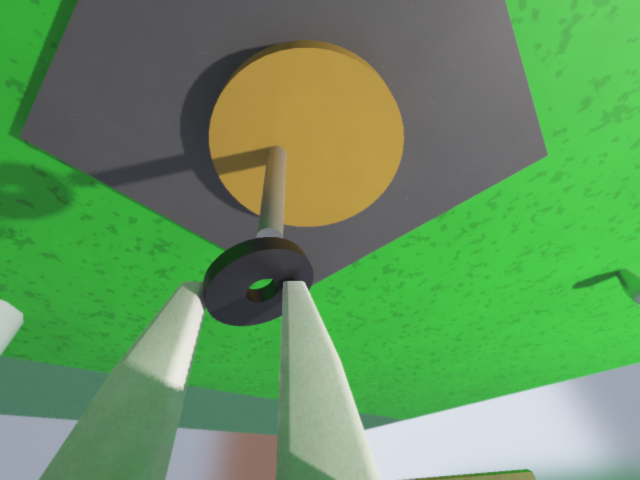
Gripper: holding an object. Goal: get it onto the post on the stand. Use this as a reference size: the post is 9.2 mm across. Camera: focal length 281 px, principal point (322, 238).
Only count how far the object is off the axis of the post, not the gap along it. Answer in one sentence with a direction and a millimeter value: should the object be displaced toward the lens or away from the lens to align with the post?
It should be displaced 0.9 mm toward the lens.
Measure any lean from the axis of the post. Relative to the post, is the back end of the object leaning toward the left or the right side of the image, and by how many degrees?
Toward the right side, 19 degrees
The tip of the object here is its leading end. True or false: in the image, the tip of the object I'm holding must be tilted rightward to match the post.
True
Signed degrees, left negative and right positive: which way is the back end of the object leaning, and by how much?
+19°
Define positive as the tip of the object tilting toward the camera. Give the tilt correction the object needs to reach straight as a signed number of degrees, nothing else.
9
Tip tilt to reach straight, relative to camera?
9° toward the camera.
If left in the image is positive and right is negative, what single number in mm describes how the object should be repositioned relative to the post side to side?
-2.4 mm
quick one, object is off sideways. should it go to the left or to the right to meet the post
to the right
